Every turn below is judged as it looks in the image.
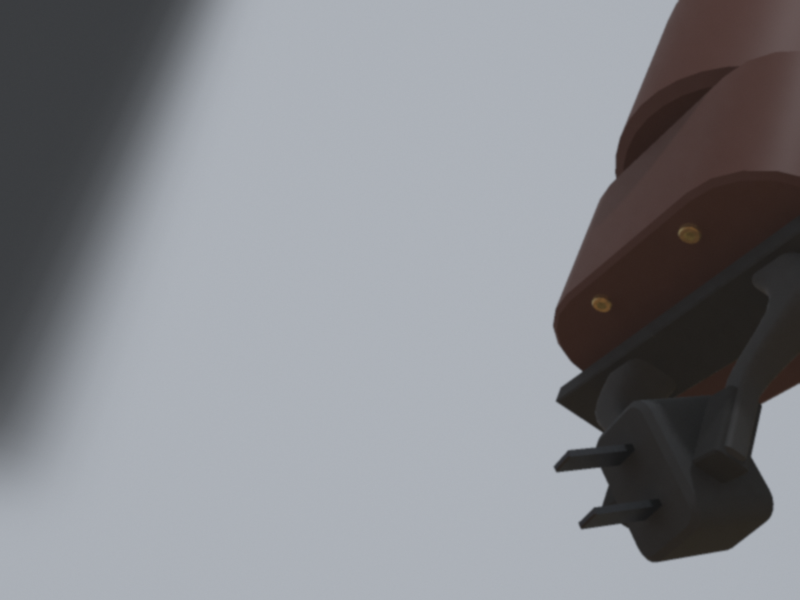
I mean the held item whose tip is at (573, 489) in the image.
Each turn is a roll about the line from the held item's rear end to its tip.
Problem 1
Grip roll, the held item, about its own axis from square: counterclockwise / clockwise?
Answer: counterclockwise
